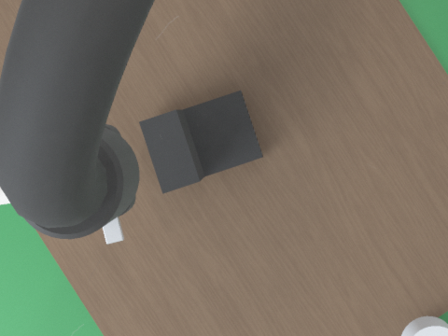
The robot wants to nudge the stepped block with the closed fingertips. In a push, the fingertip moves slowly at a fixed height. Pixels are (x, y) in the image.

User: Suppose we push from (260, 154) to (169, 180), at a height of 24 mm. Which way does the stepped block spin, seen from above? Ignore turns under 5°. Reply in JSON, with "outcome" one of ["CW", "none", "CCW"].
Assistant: {"outcome": "CW"}

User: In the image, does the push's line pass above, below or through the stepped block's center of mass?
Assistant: Below it

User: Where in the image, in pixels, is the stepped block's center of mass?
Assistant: (186, 145)

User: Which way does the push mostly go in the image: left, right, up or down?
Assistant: left
